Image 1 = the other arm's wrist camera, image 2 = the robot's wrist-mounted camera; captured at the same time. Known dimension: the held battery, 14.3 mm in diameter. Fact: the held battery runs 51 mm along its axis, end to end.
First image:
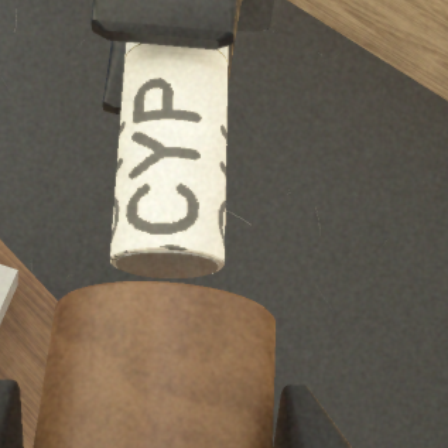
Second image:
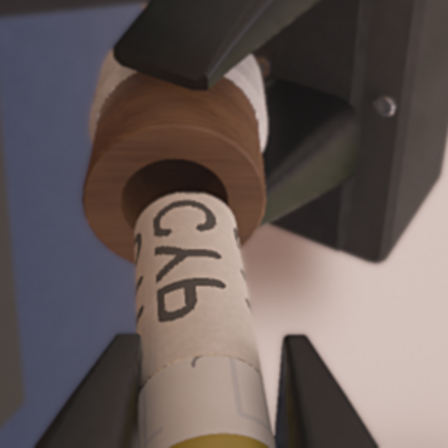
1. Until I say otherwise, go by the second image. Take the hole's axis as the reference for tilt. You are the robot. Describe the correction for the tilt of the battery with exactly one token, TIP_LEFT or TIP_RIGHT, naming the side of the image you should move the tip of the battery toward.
TIP_RIGHT

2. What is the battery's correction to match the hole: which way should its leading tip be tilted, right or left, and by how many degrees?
Right, 5 degrees

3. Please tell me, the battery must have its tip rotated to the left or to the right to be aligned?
To the right.

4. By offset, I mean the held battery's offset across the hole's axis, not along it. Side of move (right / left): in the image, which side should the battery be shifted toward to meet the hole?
Left

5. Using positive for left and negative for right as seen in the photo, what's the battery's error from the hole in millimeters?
-1.7 mm

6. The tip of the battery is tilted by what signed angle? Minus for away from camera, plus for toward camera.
+2°
